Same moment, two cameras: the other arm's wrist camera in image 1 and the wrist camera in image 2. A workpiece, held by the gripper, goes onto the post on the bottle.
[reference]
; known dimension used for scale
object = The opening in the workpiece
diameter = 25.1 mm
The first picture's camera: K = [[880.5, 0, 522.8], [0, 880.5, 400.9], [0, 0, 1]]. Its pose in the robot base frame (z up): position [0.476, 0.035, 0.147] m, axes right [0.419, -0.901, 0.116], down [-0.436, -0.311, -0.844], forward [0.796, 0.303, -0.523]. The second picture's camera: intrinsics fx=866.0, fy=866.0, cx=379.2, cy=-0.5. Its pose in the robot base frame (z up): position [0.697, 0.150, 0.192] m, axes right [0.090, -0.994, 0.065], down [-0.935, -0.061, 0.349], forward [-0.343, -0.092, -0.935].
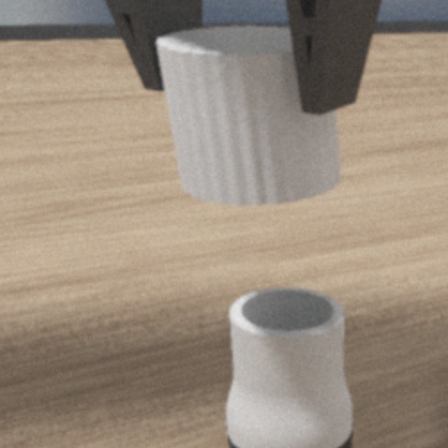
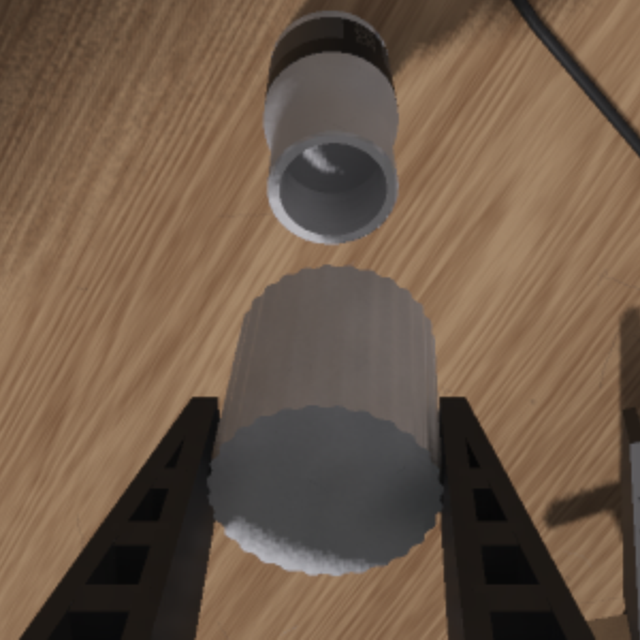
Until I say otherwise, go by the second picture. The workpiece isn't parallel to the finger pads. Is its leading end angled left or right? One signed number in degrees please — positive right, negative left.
+1

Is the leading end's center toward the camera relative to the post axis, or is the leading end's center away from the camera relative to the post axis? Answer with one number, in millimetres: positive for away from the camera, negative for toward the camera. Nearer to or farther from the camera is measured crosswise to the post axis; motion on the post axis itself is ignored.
+7.0

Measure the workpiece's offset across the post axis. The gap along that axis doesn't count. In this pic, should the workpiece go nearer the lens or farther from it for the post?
Nearer

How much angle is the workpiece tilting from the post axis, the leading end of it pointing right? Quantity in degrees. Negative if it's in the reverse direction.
+5

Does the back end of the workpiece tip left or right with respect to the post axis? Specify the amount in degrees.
Left, 5 degrees
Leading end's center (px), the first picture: (263, 180)
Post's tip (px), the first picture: (287, 309)
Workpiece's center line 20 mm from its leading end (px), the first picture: (249, 67)
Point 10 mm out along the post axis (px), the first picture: (286, 266)
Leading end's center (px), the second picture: (337, 344)
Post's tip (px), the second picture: (333, 190)
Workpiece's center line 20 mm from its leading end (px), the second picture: (327, 461)
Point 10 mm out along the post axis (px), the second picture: (334, 224)
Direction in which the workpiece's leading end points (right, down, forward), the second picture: [0.02, -0.37, 0.93]
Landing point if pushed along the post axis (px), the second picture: (333, 224)
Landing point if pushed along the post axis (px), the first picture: (268, 322)

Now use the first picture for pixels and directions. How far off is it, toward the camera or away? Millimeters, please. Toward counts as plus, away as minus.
+5.8 mm

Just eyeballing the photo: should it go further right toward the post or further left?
It should go further right.
